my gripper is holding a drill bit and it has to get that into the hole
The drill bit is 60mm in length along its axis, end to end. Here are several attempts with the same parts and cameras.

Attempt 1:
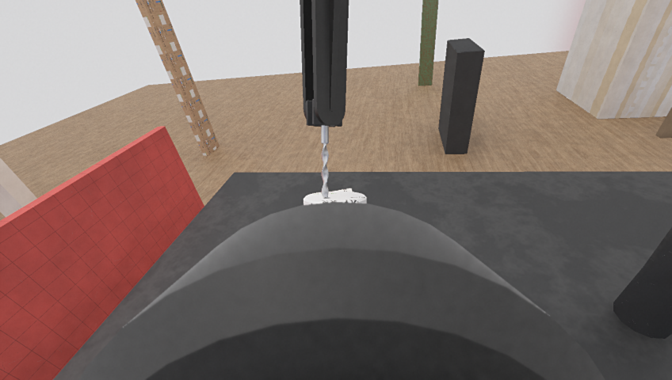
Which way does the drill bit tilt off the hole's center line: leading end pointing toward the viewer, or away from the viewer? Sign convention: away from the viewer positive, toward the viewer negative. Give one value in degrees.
0
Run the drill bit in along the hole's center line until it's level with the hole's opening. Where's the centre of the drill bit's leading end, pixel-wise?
(325,197)
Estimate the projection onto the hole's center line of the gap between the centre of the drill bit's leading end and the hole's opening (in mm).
0 mm

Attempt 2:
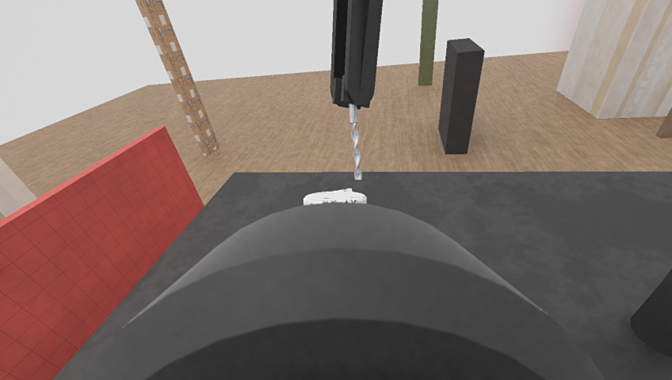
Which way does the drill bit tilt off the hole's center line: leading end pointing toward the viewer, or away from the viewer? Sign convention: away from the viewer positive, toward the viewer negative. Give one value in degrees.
-6
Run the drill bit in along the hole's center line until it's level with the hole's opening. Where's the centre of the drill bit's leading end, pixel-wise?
(358,198)
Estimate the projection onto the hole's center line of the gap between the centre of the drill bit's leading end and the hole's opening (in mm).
12 mm

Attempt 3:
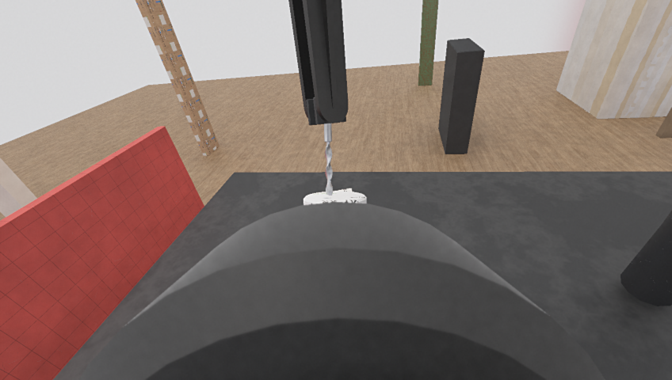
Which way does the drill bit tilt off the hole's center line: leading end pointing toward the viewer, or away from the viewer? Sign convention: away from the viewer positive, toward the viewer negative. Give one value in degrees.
6
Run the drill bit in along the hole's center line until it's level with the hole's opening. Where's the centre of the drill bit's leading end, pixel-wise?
(329,197)
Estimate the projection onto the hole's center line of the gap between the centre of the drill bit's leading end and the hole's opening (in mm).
1 mm

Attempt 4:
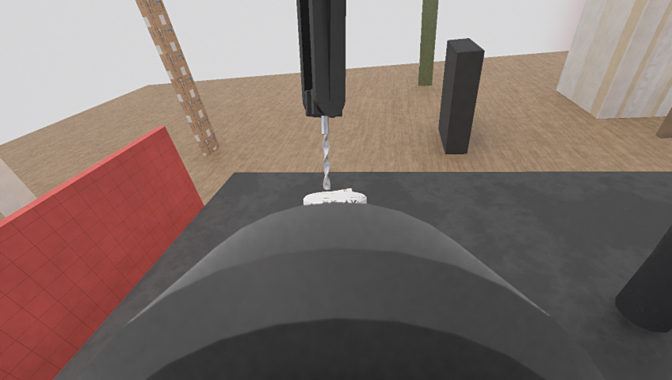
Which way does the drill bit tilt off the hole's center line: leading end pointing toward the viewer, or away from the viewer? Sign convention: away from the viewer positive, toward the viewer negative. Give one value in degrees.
0
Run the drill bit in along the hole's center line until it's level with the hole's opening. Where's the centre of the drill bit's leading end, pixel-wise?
(327,197)
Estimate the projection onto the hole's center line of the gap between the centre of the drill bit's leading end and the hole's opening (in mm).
5 mm

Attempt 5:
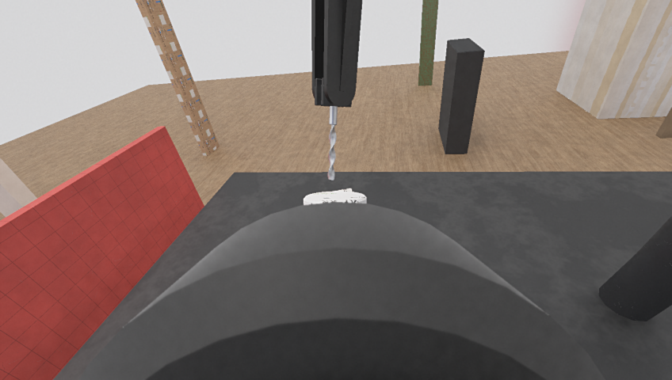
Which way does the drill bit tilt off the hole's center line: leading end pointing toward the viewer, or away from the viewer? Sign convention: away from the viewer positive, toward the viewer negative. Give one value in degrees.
5
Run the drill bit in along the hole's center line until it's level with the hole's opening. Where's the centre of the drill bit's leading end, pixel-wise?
(331,197)
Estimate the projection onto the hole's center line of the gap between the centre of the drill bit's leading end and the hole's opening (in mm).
11 mm

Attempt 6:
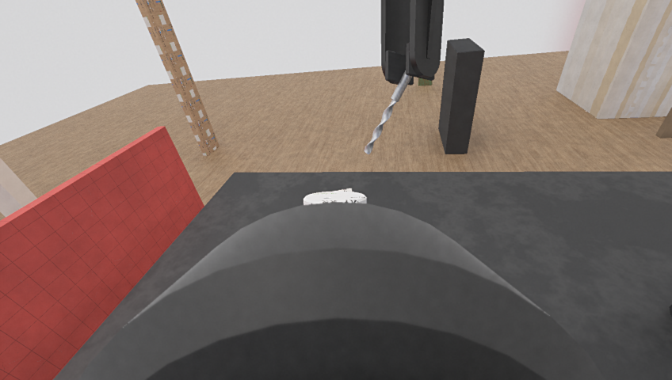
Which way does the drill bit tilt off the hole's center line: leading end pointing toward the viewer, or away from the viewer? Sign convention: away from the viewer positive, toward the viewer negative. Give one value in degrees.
19
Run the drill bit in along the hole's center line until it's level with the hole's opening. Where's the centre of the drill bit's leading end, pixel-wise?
(366,197)
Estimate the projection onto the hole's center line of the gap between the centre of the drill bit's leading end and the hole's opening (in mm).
27 mm
